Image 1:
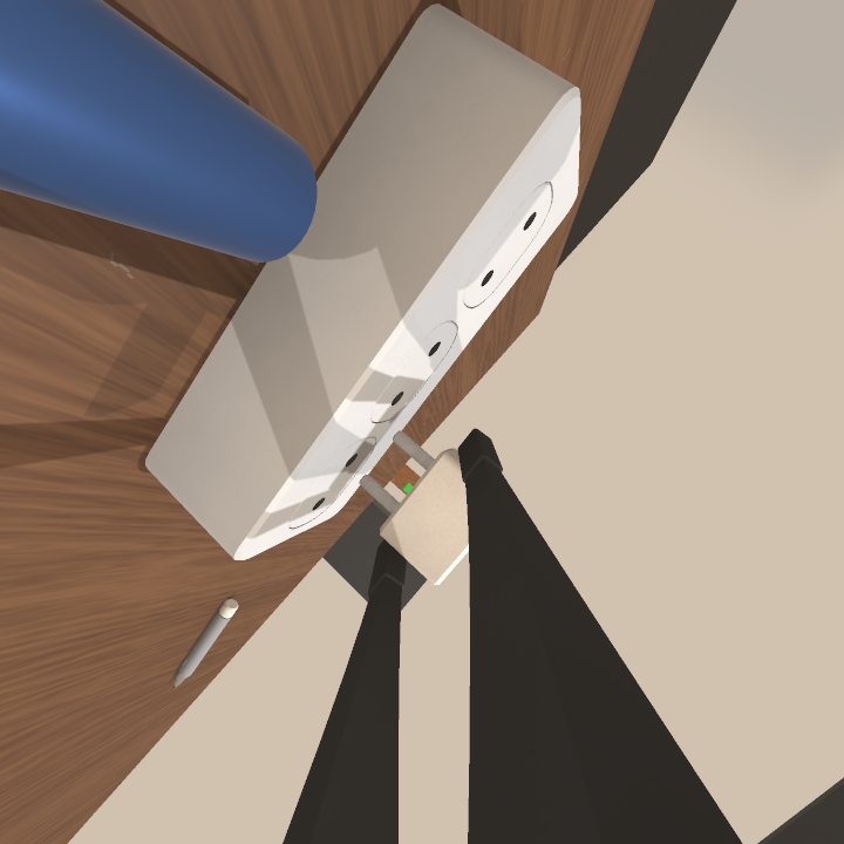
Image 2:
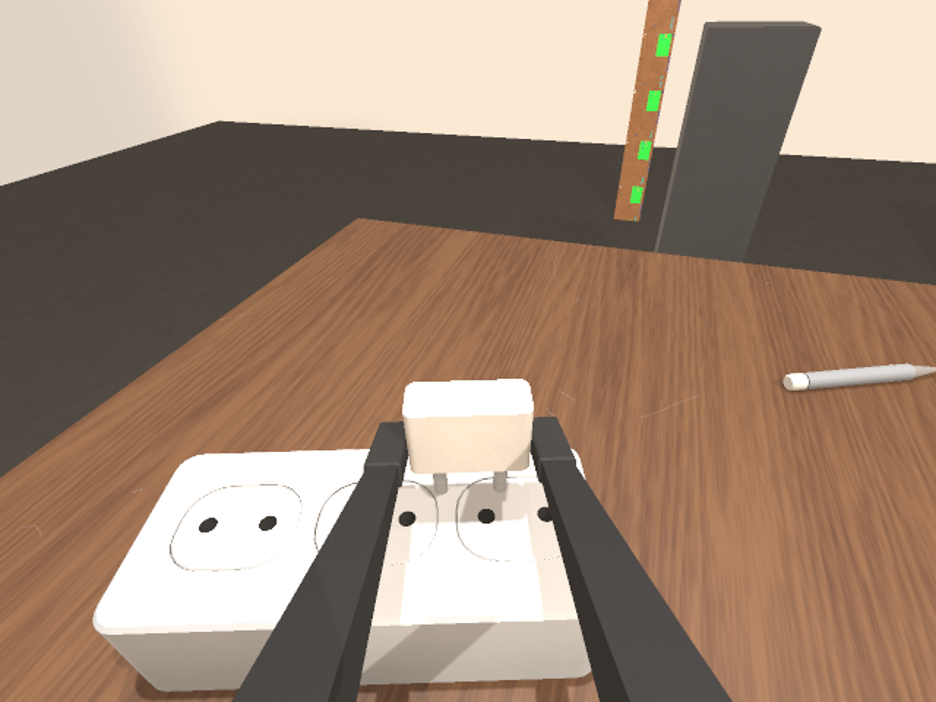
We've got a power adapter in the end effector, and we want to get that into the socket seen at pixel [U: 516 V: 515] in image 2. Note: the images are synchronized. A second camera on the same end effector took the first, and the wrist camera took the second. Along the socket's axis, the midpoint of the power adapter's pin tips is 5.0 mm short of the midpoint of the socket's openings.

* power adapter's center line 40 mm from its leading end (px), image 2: (467, 397)
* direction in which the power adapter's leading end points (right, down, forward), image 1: [-0.75, -0.63, 0.20]
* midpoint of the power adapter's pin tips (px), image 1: (379, 456)
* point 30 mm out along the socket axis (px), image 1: (402, 546)
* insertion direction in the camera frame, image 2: [0.02, 0.80, 0.59]
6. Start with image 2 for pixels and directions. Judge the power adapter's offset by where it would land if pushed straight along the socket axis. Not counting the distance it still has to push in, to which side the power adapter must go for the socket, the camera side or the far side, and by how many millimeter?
To the camera side, 5.6 mm.
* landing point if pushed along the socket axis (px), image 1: (368, 447)
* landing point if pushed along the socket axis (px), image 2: (470, 499)
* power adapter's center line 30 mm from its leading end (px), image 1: (448, 518)
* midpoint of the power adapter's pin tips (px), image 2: (470, 489)
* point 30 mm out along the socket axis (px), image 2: (519, 451)
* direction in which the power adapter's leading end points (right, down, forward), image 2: [0.02, 0.80, 0.59]
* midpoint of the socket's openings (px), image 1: (334, 482)
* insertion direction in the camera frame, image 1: [-0.75, -0.63, 0.20]
